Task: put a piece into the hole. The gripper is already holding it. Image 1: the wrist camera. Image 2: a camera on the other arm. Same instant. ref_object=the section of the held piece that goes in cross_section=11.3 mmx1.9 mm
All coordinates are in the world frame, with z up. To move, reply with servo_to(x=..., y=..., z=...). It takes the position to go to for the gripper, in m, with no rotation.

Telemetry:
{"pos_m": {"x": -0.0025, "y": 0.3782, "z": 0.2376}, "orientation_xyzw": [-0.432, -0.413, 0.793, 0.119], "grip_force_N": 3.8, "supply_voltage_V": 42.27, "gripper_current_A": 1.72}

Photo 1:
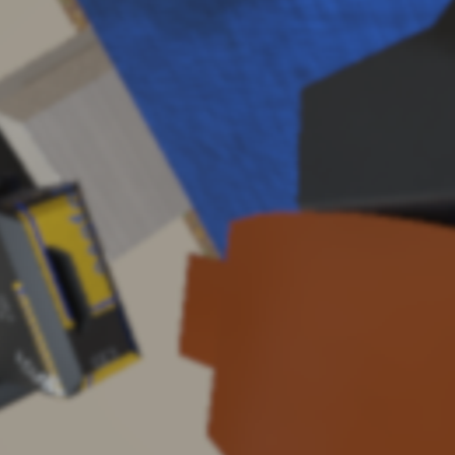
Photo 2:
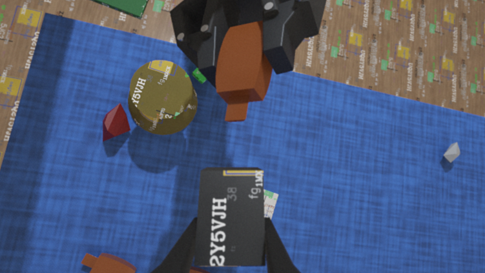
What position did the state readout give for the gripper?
{"x": -0.0025, "y": 0.3782, "z": 0.2376}
